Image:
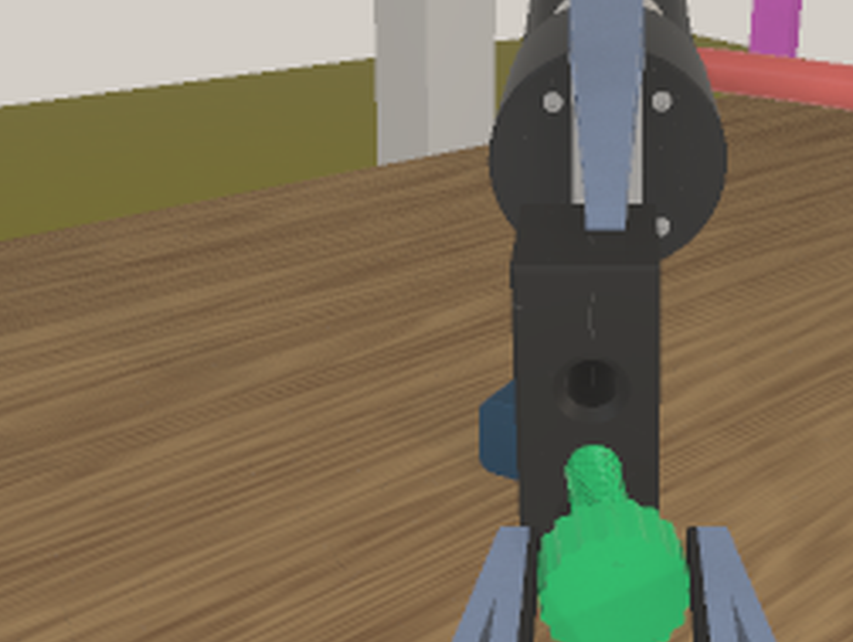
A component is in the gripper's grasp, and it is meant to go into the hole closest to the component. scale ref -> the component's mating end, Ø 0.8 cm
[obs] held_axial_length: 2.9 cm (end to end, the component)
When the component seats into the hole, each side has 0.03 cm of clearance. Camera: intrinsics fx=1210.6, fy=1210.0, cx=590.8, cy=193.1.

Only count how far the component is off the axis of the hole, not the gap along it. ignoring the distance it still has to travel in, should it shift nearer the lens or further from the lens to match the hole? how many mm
nearer the lens, 5 mm
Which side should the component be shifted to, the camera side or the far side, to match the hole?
The camera side, 5 mm.
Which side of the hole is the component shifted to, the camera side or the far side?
The far side, 5 mm.
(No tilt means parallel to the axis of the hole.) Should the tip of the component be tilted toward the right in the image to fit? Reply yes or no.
yes
